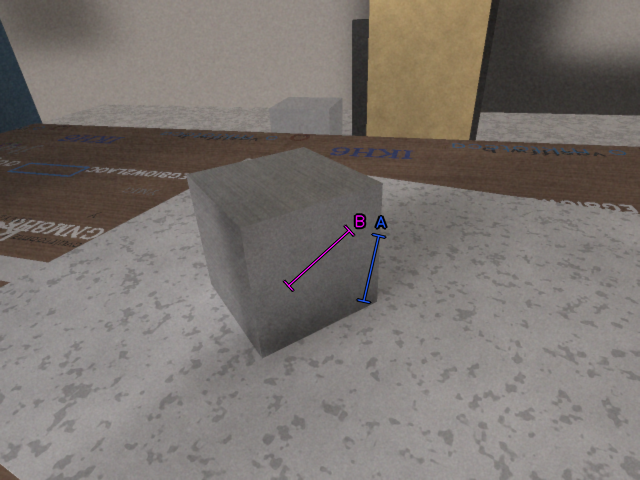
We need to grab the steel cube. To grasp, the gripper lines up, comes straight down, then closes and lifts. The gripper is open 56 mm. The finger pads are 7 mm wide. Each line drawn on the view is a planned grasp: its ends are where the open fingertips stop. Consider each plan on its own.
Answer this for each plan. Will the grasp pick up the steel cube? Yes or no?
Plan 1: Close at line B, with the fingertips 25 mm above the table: No
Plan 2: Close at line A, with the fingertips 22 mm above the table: No
